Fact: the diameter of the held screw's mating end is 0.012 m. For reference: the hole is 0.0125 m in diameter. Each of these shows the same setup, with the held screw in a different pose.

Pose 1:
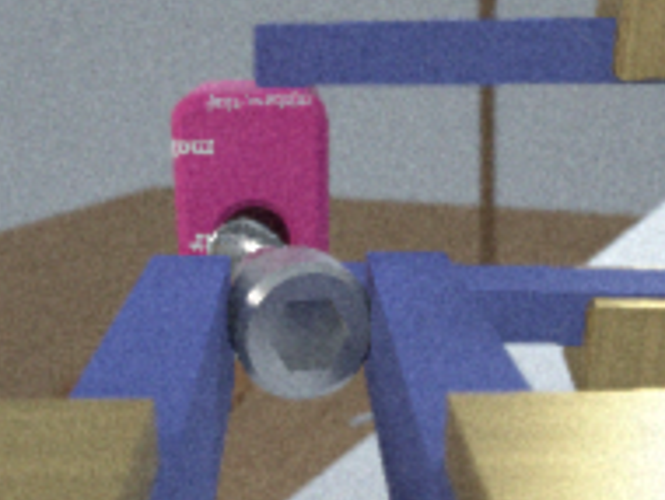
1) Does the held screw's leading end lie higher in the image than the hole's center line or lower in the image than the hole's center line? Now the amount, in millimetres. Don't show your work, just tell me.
lower, 0.5 mm
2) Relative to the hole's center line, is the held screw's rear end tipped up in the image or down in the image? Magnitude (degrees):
0°
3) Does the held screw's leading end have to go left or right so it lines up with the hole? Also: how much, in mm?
right, 2.1 mm

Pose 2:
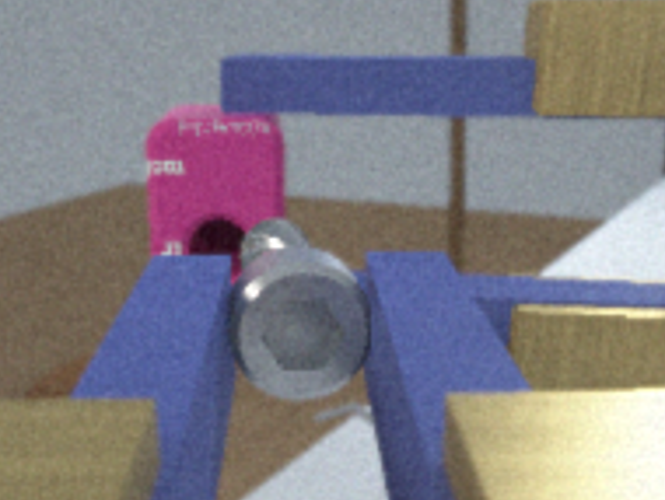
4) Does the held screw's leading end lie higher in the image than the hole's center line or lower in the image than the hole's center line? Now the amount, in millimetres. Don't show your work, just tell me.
higher, 5.9 mm
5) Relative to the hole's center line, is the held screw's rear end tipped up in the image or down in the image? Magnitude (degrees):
0°
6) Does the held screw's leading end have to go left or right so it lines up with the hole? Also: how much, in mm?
left, 10.8 mm

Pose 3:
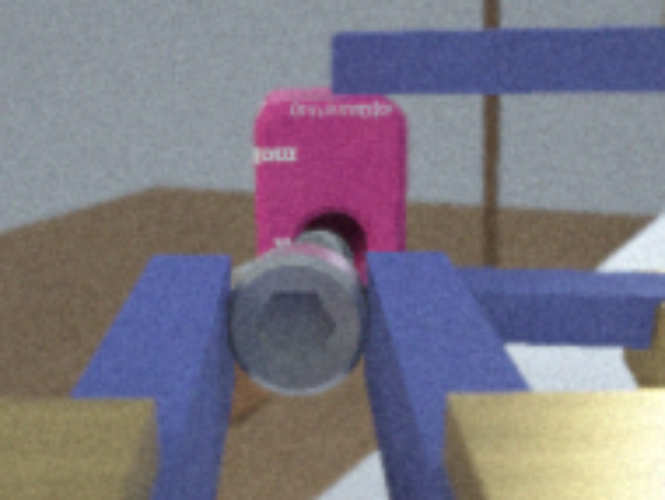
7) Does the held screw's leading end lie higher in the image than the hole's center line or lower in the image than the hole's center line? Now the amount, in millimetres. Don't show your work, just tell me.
lower, 1.1 mm
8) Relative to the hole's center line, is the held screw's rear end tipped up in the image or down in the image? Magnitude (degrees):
up, 4°
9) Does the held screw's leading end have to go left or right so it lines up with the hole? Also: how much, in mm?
right, 2.7 mm

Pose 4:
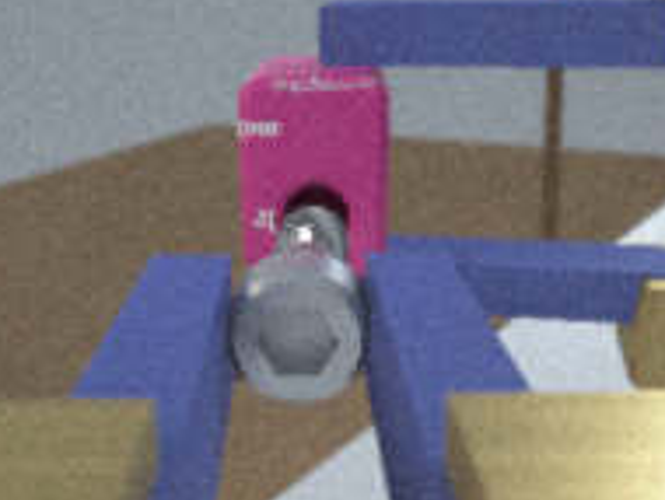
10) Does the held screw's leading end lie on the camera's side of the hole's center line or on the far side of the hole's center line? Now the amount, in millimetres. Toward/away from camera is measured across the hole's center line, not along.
camera's side, 0.1 mm
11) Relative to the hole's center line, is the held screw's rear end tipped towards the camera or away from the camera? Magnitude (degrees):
0°
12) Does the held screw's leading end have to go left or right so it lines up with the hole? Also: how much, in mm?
0.0 mm

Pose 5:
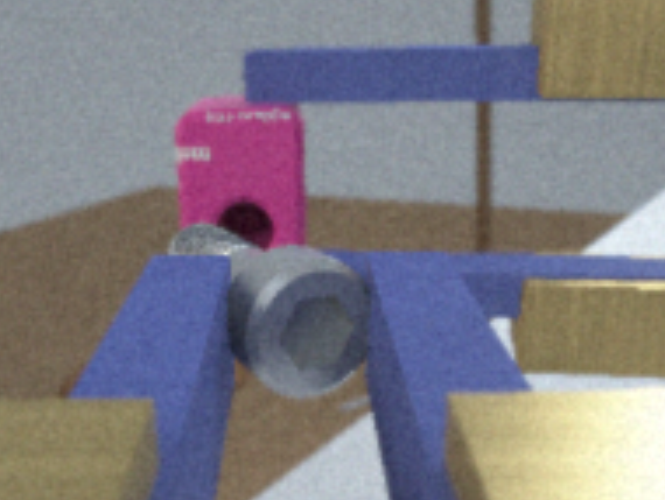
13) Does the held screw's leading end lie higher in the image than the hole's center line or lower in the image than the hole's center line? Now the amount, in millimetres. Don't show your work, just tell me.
higher, 5.0 mm
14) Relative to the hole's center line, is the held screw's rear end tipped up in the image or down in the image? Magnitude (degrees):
0°
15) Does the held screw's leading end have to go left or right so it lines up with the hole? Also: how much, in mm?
right, 5.4 mm

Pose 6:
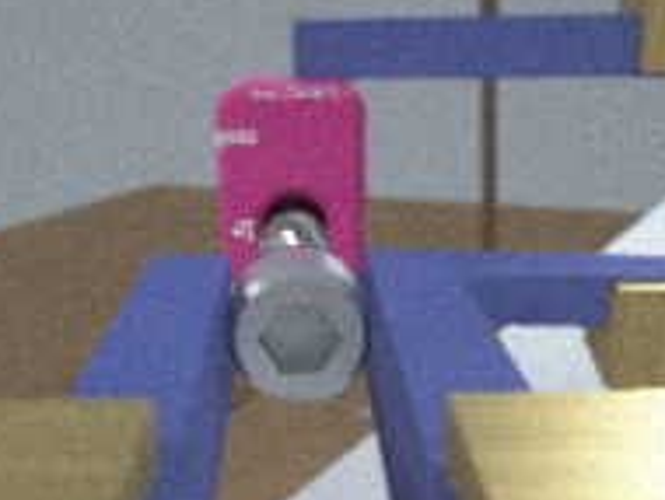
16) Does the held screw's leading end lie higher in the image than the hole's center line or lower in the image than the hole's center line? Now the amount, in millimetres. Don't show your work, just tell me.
0.0 mm
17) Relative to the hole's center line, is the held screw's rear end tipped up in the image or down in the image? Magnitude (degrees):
down, 2°
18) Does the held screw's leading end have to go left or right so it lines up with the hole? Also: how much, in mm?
right, 0.1 mm

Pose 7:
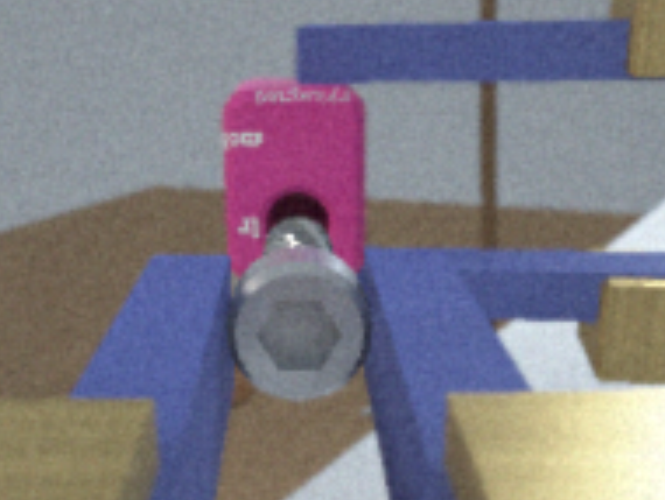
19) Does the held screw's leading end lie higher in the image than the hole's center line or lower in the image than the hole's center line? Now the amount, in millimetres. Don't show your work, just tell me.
0.0 mm
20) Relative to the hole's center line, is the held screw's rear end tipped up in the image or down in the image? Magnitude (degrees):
0°
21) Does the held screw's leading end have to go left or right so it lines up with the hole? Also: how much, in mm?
0.0 mm

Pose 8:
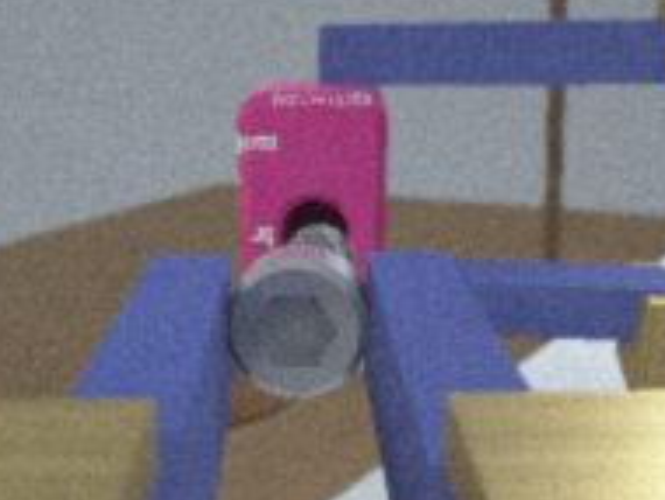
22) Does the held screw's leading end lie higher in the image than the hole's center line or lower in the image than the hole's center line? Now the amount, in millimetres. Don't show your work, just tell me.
lower, 1.3 mm
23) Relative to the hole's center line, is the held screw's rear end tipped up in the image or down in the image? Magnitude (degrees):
up, 2°
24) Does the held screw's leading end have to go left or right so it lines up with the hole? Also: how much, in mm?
left, 1.4 mm
